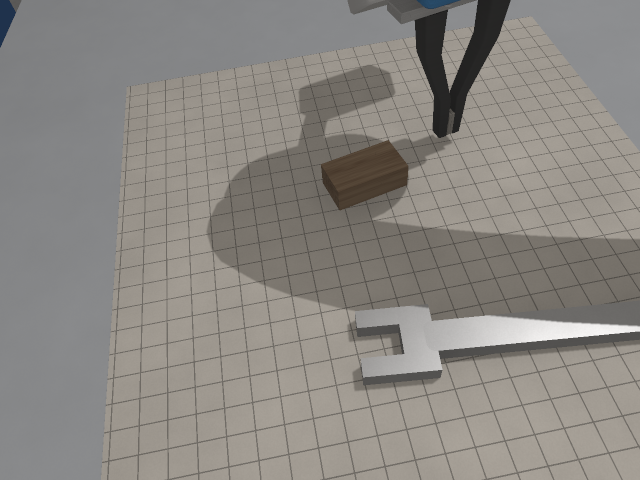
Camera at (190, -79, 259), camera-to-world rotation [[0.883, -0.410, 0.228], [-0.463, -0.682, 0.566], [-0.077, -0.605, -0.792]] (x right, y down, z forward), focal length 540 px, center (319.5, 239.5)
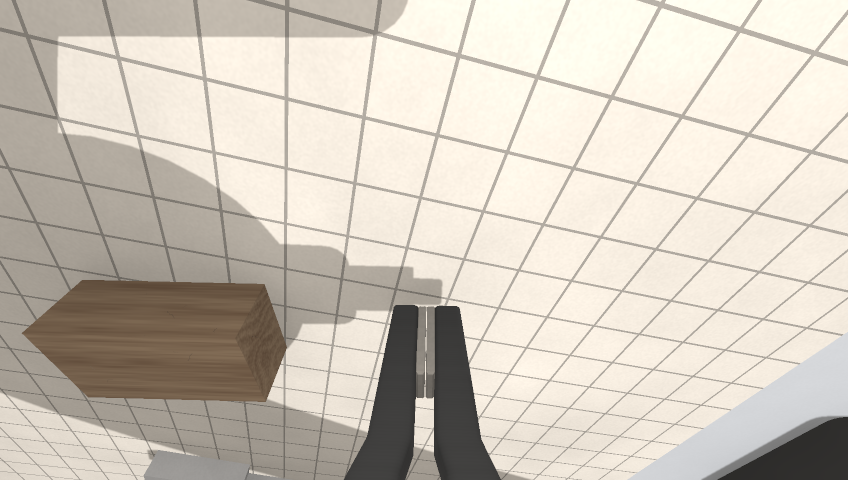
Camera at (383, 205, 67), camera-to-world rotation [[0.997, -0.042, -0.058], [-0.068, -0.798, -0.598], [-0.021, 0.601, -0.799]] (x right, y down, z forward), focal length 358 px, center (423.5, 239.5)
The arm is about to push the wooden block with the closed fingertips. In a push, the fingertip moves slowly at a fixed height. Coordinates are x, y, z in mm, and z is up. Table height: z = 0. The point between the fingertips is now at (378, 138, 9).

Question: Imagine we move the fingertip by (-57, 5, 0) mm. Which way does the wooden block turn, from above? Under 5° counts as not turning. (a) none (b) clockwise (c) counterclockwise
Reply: c
